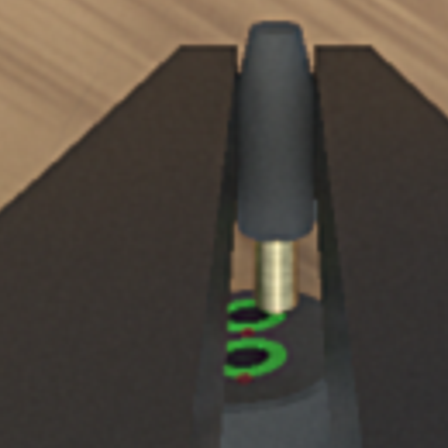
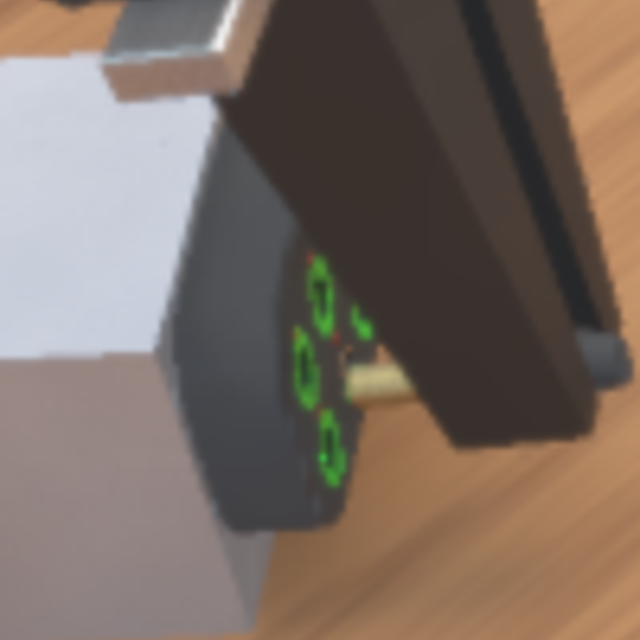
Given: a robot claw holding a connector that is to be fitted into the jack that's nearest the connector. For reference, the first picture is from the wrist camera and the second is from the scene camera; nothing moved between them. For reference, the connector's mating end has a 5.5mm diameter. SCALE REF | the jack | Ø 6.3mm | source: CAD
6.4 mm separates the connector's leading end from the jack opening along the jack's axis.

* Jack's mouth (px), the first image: (246, 357)
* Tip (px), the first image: (275, 305)
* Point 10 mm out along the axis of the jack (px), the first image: (240, 280)
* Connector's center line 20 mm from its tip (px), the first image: (275, 156)
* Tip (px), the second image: (350, 388)
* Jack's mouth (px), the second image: (304, 370)
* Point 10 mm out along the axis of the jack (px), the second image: (382, 366)
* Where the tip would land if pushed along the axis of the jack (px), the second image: (300, 391)
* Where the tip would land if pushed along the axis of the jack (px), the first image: (279, 355)

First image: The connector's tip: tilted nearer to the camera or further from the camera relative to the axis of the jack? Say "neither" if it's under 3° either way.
Further

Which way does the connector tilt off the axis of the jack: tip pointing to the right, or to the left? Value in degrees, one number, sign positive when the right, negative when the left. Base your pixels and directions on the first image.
-4

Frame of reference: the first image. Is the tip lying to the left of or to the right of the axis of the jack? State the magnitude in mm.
4 mm right
